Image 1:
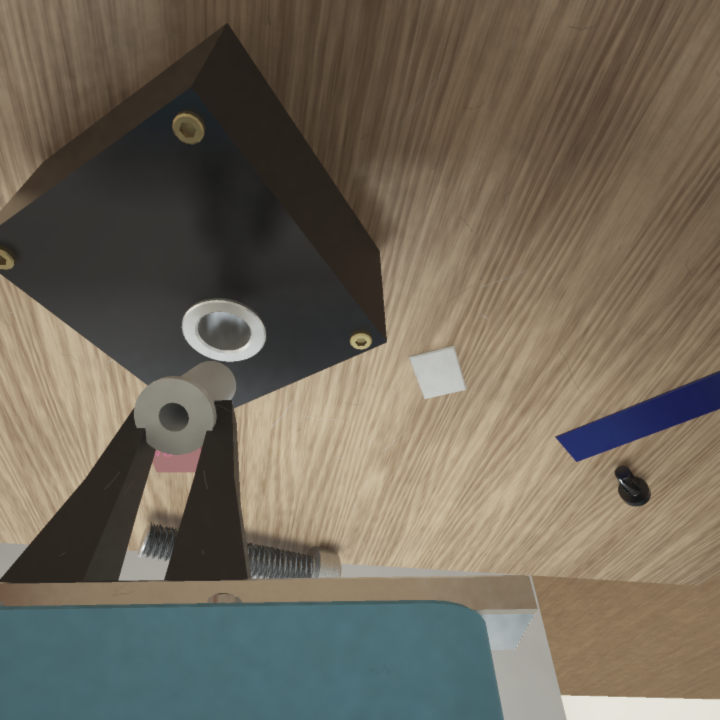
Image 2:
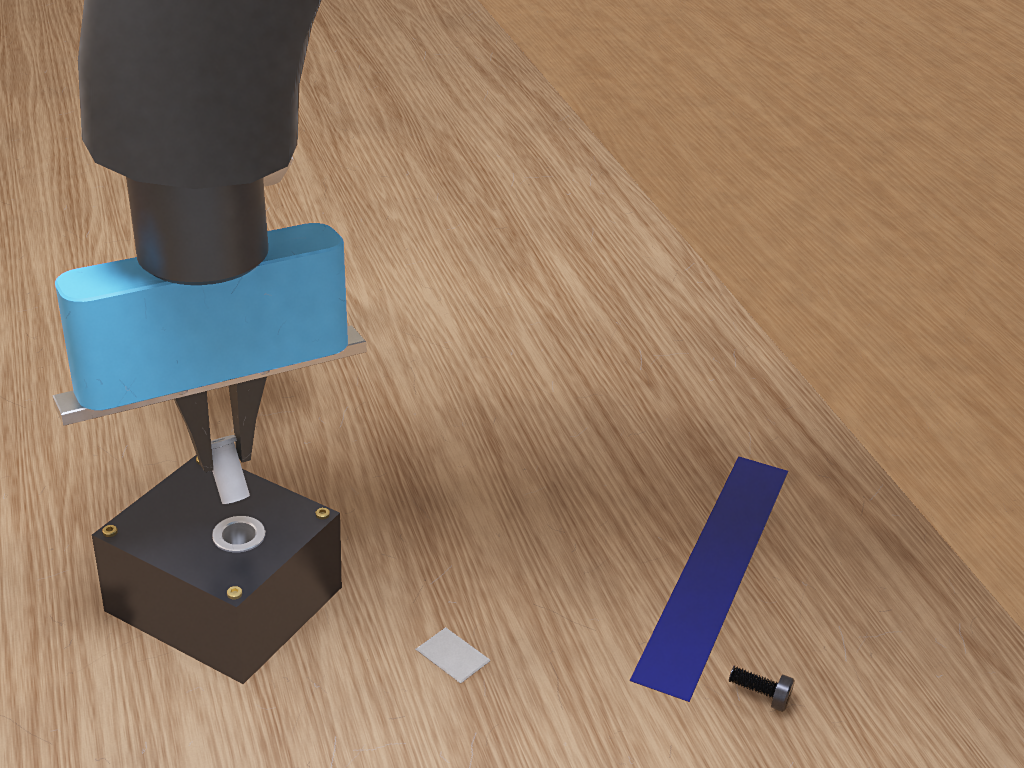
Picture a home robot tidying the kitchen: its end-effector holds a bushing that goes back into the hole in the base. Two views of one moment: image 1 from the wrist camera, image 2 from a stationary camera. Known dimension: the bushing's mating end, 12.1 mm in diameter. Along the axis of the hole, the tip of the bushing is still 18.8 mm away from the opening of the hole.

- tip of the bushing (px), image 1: (212, 384)
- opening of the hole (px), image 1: (224, 333)
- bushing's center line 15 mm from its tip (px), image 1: (192, 401)
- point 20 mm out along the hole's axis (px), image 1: (211, 387)
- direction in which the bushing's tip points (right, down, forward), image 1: [0.03, -0.21, 0.98]
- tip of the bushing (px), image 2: (236, 499)
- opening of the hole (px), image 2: (238, 532)
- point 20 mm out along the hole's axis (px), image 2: (235, 497)
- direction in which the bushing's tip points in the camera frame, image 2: [0.26, 0.96, 0.12]
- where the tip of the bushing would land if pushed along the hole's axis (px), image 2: (238, 532)
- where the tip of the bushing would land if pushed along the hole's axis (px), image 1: (224, 333)

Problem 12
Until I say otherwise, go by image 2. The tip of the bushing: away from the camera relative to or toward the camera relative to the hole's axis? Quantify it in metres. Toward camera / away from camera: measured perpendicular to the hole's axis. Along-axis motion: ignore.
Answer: 0.0000 m

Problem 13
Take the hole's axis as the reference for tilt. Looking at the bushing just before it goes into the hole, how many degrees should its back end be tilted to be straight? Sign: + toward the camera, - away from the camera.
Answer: +31.6°

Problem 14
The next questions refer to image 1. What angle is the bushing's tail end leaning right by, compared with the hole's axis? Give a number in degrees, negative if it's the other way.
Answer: -12.9
